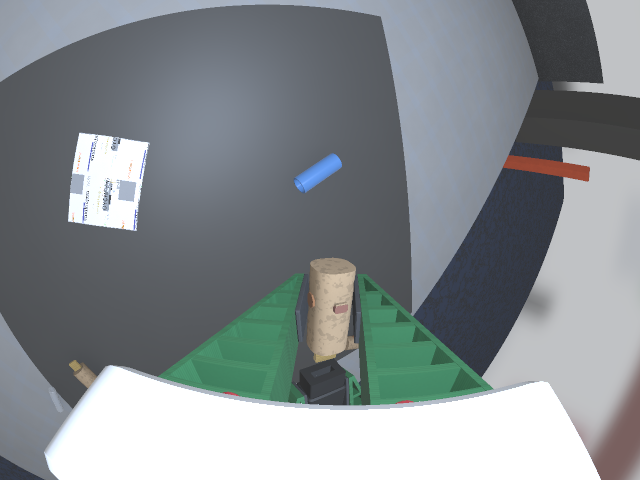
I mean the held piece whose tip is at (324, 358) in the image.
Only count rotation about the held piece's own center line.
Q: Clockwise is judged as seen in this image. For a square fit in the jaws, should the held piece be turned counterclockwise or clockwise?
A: Clockwise
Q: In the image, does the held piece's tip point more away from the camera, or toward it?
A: Away
